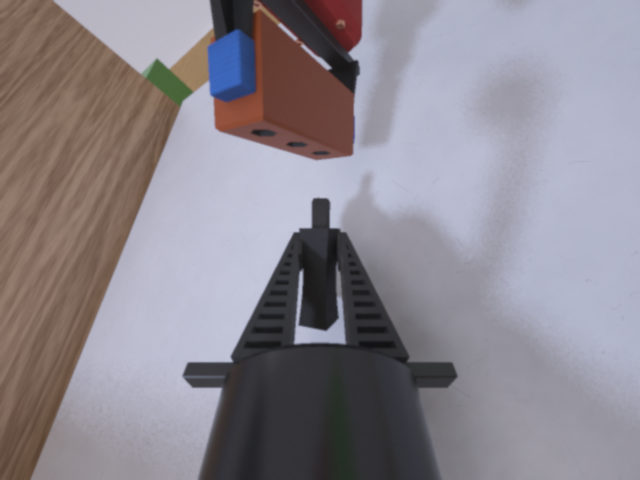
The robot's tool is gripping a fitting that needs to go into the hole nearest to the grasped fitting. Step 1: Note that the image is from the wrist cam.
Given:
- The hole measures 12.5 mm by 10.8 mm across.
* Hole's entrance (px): (321, 153)
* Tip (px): (321, 198)
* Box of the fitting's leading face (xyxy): [313, 197, 328, 199]
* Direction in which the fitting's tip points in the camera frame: [0.01, -1.00, -0.07]
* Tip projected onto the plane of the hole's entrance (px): (321, 153)
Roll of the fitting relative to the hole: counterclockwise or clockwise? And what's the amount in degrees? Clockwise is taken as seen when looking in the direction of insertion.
9° clockwise
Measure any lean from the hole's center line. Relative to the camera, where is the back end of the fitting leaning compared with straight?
Toward the camera
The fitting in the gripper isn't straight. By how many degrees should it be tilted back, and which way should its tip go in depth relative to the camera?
3°, tip toward the camera
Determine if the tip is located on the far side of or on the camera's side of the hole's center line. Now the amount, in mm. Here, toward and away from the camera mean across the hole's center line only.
Unclear from this view: probably between 7 mm to the camera's side and 5 mm to the far side. I'd look again from closer, or from another side.
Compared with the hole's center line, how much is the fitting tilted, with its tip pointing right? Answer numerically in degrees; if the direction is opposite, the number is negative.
+1
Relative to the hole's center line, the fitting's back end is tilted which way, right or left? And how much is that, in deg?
1° left
